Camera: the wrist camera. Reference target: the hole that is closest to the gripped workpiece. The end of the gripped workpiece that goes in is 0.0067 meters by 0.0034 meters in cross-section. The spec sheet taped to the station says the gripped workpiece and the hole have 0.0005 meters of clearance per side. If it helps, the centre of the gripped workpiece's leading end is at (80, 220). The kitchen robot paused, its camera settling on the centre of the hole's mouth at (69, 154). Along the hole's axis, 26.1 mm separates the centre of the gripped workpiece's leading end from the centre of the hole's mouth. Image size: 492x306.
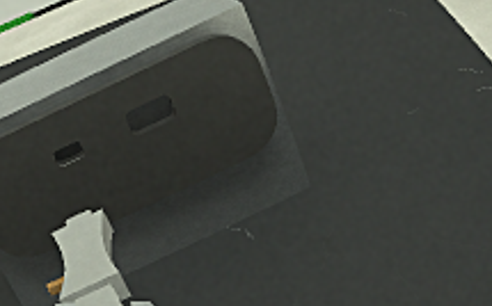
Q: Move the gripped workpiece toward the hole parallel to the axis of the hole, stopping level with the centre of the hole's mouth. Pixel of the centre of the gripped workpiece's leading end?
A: (70, 179)
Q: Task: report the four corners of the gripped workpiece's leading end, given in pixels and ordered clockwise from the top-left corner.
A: (64, 220), (89, 208), (96, 220), (70, 232)
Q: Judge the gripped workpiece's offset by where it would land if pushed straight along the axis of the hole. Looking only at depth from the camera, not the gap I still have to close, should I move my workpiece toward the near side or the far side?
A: Toward the near side.
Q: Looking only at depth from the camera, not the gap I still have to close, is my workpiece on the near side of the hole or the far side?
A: It's on the far side.
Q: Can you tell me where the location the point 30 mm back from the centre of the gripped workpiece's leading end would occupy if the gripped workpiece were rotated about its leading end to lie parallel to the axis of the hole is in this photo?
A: (95, 282)
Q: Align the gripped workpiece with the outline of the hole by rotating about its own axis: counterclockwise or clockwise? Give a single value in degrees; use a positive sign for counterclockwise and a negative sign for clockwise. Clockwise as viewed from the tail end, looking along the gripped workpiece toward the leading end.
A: -1.5
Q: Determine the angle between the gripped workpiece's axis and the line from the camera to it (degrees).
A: 24.5°
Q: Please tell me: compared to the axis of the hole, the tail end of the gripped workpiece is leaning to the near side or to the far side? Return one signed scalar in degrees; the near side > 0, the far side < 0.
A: 1.3
